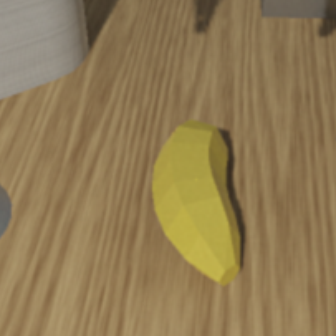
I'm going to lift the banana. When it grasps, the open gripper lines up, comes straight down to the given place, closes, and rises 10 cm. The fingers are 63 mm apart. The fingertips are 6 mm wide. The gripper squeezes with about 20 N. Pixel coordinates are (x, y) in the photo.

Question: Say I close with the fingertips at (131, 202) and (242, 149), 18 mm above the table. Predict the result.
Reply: It slips out of the fingers as they lift.
